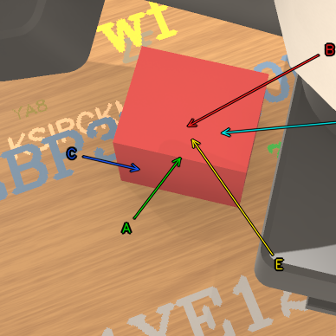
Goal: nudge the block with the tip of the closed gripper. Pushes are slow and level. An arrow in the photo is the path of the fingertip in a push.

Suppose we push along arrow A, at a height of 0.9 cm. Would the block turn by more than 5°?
No.
